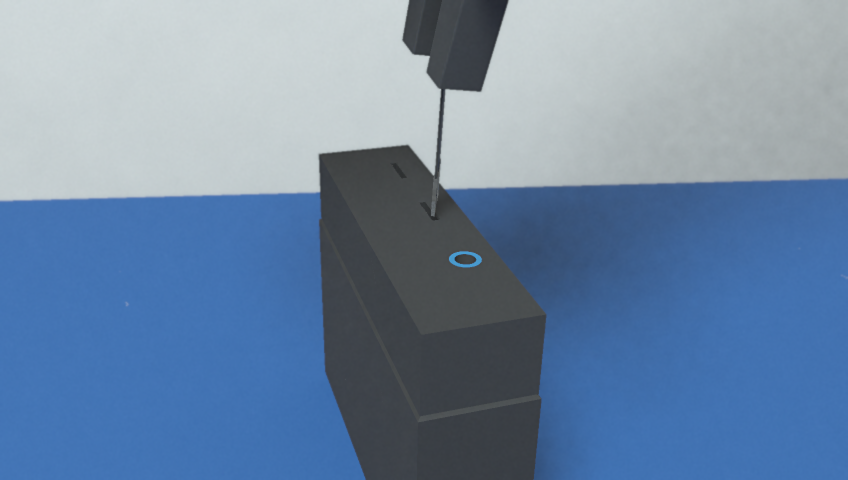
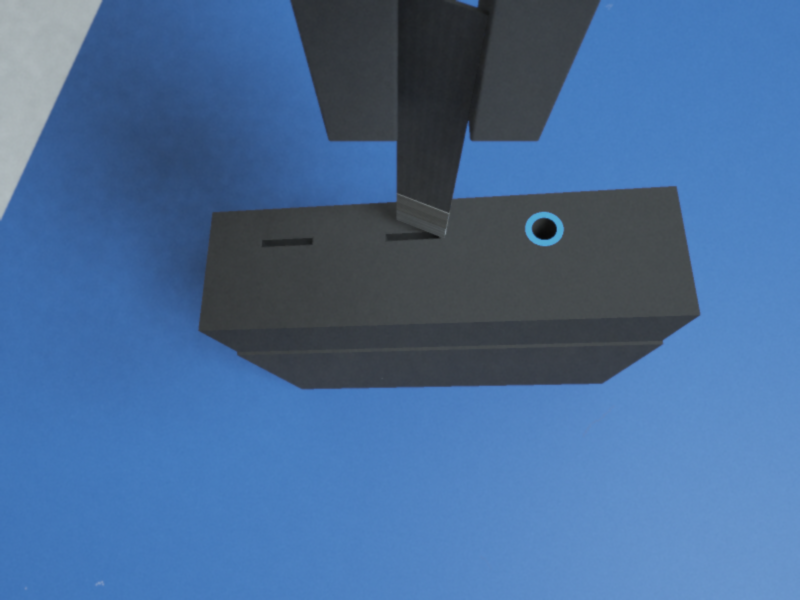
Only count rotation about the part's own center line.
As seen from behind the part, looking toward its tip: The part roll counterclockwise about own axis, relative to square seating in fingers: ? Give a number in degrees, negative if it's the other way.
-23.4
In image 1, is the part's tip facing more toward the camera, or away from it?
away
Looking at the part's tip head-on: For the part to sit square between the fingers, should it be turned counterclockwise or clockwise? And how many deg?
clockwise, 23.4°
